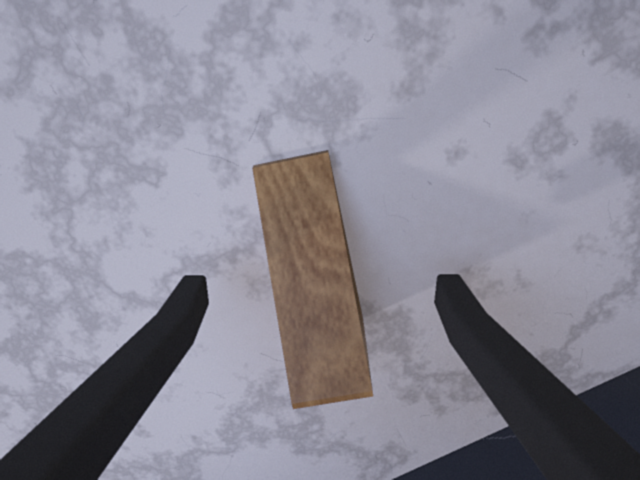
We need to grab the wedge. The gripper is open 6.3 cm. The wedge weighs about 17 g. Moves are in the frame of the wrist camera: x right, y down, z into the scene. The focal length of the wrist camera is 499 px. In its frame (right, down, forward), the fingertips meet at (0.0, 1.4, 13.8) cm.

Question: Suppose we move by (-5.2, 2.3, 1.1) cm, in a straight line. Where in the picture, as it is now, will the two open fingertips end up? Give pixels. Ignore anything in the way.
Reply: (43, 362) and (254, 362)

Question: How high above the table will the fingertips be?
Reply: 2.3 cm

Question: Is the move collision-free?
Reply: No.

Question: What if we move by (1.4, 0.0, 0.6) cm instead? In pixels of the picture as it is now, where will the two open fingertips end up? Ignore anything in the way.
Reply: (260, 288) and (478, 287)

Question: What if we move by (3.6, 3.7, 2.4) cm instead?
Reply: (335, 396) and (529, 396)
